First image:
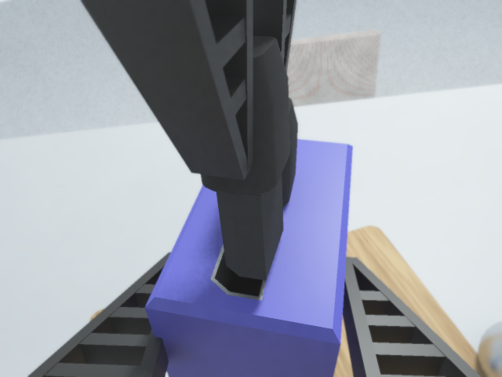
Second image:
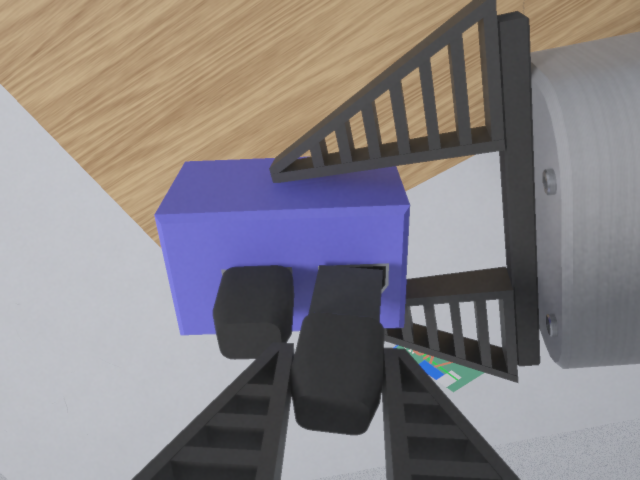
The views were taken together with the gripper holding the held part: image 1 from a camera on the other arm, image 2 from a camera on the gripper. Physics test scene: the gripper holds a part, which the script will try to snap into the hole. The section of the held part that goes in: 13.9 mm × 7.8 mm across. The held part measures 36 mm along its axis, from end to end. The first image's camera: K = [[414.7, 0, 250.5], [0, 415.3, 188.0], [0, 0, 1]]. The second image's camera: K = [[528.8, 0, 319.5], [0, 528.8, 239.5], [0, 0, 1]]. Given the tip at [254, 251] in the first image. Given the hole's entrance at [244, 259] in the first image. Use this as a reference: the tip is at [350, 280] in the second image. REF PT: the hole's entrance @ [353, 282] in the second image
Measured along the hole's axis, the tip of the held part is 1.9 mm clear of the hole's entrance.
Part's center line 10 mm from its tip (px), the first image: [251, 206]
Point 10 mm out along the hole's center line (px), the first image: [241, 222]
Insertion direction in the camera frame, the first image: [0.03, 0.75, 0.66]
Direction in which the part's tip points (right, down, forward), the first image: [0.07, 0.85, 0.53]
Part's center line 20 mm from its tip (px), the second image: [341, 345]
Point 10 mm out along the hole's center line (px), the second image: [356, 309]
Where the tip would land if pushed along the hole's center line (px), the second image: [349, 275]
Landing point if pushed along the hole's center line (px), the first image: [255, 258]

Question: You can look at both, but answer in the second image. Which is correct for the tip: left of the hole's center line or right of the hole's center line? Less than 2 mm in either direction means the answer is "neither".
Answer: neither

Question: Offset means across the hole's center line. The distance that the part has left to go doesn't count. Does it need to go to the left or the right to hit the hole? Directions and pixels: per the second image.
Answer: right

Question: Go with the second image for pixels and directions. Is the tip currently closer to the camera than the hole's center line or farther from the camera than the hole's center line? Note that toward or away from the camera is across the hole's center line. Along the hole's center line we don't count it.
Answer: Closer

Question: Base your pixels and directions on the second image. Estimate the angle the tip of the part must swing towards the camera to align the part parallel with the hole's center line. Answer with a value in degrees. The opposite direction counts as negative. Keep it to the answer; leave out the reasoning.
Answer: -4

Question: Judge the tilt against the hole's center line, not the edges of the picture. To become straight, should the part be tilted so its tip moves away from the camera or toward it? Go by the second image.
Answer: It should be tilted so its tip moves away from the camera.

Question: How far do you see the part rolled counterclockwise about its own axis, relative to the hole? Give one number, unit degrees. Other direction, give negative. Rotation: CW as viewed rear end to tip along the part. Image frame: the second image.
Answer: -3

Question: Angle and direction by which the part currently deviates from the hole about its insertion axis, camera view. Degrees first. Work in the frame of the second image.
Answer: 3° clockwise

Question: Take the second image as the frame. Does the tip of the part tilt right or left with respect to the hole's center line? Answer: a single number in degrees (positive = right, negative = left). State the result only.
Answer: 9

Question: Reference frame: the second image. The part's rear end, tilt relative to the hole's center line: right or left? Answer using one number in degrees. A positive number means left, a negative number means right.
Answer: 9

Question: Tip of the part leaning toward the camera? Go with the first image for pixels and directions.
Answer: Yes

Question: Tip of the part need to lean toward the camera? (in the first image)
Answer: No
